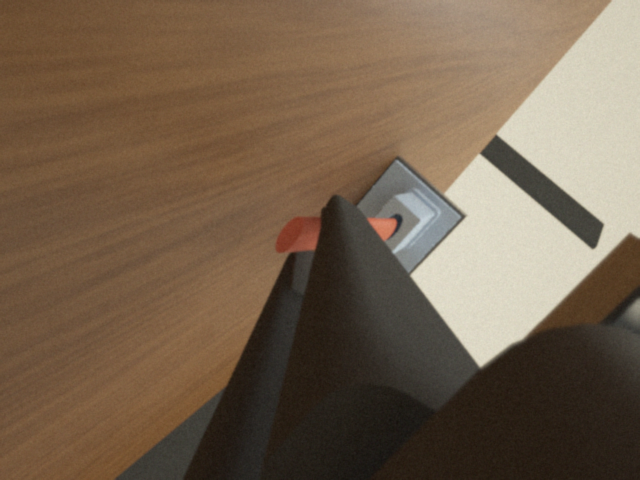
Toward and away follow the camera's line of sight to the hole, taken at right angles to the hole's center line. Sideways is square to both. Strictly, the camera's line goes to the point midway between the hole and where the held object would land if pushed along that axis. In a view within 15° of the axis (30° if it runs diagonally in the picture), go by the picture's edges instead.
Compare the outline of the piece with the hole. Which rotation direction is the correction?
Clockwise
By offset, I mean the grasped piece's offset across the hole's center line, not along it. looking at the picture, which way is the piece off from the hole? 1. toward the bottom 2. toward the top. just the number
1
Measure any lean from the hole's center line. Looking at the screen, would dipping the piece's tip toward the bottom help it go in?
No
